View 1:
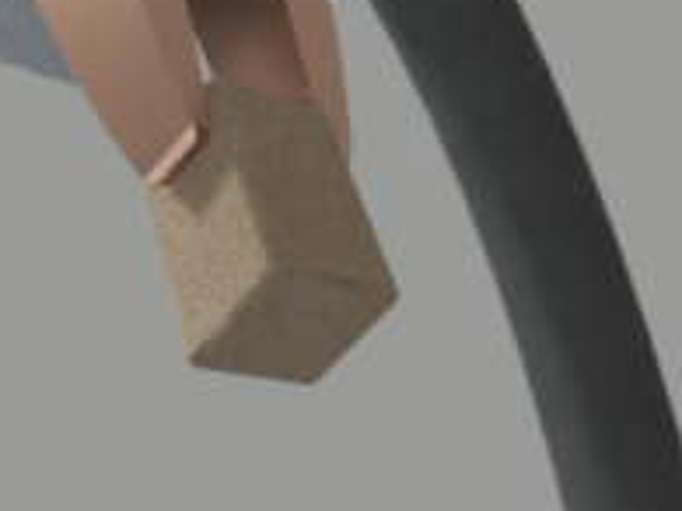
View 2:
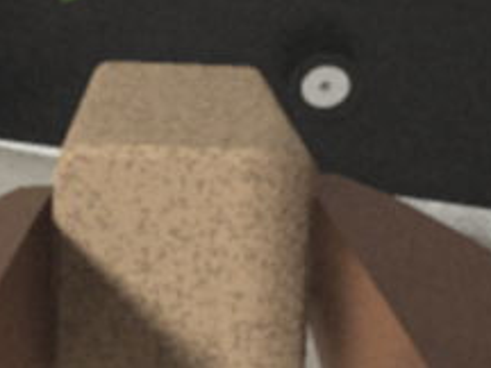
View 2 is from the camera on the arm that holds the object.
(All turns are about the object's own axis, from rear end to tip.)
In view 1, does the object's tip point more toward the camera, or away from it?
Toward

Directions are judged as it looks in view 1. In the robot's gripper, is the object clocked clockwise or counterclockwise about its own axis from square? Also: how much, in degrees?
4 degrees counterclockwise

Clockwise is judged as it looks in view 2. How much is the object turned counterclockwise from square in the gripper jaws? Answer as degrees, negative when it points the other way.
-4

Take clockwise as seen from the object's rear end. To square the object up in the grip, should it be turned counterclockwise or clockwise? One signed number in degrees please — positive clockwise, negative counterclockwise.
-4

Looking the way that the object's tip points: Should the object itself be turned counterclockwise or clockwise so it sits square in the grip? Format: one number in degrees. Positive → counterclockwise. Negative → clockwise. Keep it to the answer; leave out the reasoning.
4
